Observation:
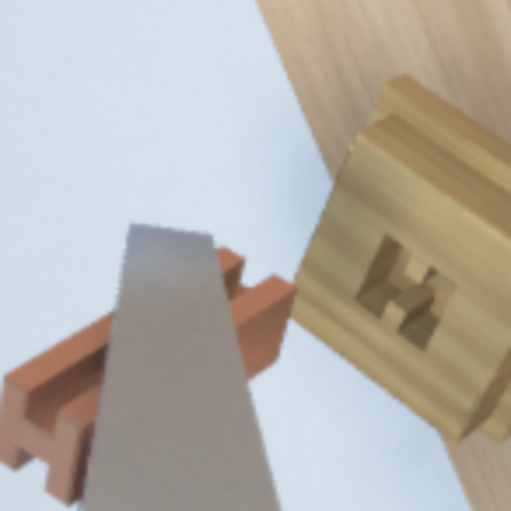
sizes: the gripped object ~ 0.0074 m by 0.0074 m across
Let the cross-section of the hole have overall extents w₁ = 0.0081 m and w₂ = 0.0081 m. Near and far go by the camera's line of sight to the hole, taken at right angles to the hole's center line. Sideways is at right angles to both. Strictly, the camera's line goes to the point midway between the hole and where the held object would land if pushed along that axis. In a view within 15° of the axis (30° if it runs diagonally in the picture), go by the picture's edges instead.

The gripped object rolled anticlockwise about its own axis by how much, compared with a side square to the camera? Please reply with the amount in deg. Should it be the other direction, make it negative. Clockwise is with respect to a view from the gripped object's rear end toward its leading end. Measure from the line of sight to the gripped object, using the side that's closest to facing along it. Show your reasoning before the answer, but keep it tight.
Across its leading end, its midline runs from (215, 281) to (289, 323)
Square to the camera, that would run from (227, 264) to (276, 340)
So it's rolled about 35° anticlockwise
Final answer: 35
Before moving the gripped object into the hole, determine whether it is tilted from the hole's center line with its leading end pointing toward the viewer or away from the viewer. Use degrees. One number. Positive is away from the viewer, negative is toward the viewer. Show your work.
Leading end at (252, 302)
20 mm back along its center line: (98, 401)
If it were straight, that would be at (90, 398)
The difference has a component of 5.4 px toward the viewer
At about 8.97 px/mm, that's 5.4 / 8.97 = 0.6 mm
Its rear end leans asin(0.6 / 20) = 2° that way, so its leading end points away from the viewer
Final answer: 2
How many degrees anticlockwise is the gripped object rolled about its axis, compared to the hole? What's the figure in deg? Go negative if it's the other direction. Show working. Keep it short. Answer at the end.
Across its leading end, its midline runs from (215, 281) to (289, 323)
Matched to the hole, that would run from (217, 276) to (287, 328)
So it's rolled about 8° anticlockwise
Final answer: 8
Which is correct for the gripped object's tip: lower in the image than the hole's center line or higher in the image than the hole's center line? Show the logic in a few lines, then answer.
Leading end at (252, 302), hole at (404, 293)
Gap along the axis ≈ 20.3 mm
Pushed straight in, it lands at (387, 222)
Its miss has a component of 69.1 px toward the top of the picture
Scale that way ≈ 11.22 px/mm
Offset = 69.1 / 11.22 = 6.2 mm
Final answer: Higher
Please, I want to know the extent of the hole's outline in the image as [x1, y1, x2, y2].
[355, 238, 456, 346]
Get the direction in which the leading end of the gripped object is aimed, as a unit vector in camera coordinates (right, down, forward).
[0.60, -0.38, 0.71]
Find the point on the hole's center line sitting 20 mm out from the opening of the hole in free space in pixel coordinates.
(274, 377)
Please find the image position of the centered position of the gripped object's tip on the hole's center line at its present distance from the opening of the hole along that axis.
(272, 378)
